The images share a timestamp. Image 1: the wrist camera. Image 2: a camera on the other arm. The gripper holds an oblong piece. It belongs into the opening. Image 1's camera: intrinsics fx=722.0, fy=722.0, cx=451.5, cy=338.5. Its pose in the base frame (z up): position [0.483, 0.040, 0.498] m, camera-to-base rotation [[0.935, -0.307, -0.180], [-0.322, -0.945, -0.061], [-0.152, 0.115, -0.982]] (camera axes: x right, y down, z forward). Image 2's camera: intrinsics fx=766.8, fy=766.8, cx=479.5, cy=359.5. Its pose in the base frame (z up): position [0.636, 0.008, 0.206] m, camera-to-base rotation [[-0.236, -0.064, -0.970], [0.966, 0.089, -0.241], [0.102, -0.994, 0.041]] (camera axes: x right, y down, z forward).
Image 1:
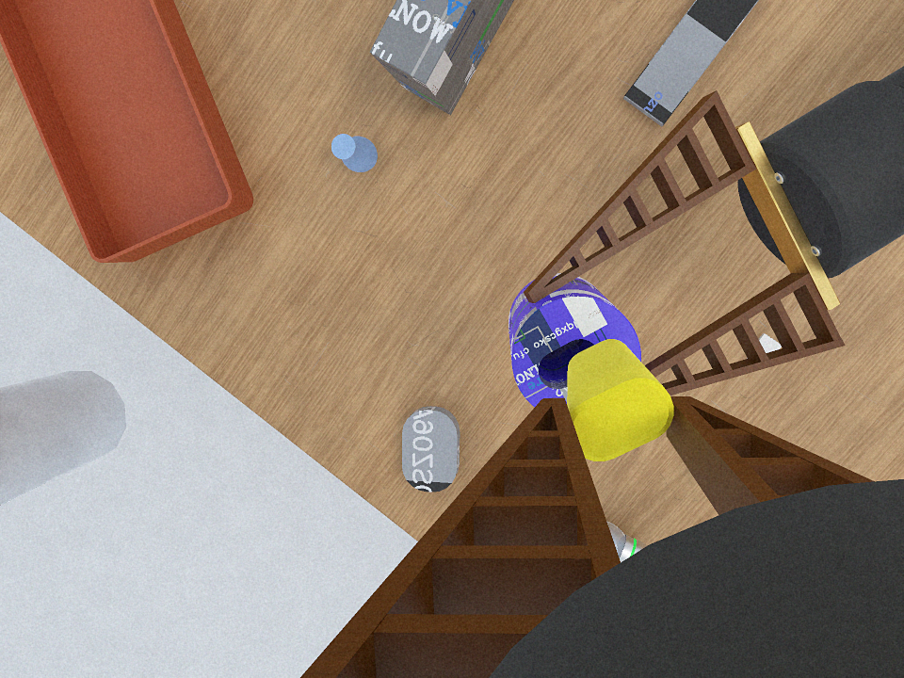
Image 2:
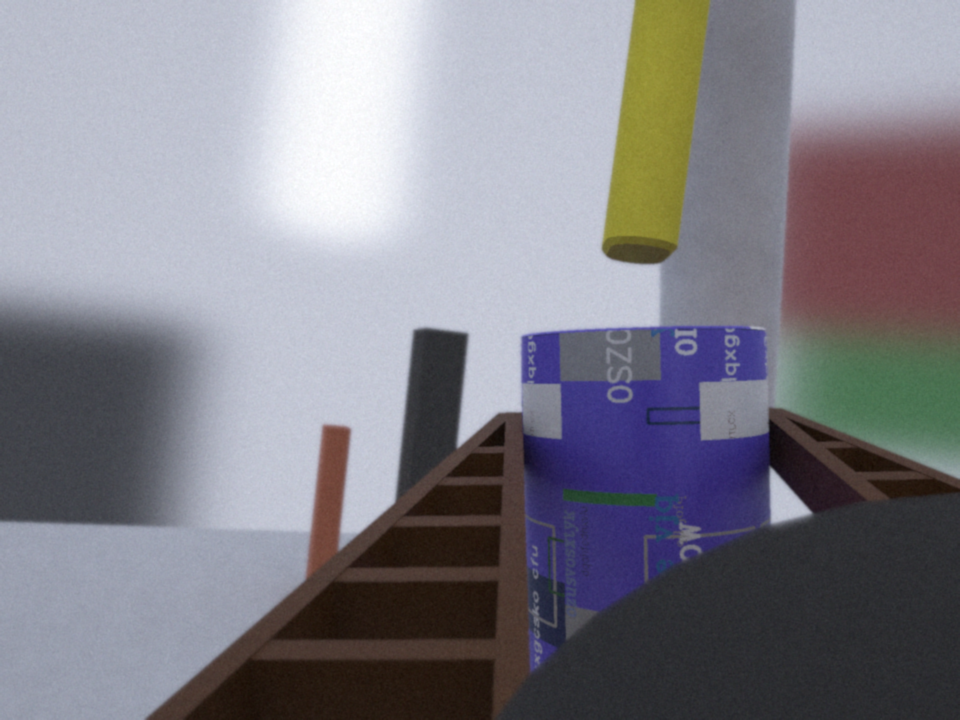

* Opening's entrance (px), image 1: (568, 364)
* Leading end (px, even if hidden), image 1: (598, 363)
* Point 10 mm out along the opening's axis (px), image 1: (571, 370)
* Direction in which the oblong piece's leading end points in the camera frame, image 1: [0.16, -0.08, 0.98]
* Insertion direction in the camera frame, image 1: [0.06, -0.20, 0.98]
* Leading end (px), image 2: (637, 254)
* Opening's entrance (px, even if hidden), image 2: (637, 333)
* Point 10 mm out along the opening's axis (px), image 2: (636, 286)
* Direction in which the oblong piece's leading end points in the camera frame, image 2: [-0.14, 0.99, -0.03]
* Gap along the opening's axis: 15.2 mm
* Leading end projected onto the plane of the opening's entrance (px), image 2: (638, 331)
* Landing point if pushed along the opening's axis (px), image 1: (593, 354)
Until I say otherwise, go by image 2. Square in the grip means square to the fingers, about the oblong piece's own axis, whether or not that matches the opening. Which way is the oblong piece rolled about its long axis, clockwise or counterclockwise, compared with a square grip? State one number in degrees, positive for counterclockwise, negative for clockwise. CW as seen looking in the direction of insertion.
27
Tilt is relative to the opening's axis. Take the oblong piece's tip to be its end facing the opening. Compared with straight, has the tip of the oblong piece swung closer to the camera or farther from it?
closer
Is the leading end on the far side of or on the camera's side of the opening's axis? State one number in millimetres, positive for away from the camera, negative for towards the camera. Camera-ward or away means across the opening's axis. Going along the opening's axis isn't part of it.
-10.0
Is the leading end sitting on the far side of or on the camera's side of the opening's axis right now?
Camera's side
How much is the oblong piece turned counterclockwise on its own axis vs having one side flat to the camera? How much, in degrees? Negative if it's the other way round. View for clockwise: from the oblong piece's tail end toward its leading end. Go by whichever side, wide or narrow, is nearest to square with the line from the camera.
6
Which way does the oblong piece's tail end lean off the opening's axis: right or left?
Right
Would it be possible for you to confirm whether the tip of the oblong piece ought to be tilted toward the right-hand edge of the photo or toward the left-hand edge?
It ought to be tilted toward the right-hand edge.
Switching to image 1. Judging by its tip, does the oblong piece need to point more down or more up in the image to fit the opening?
up
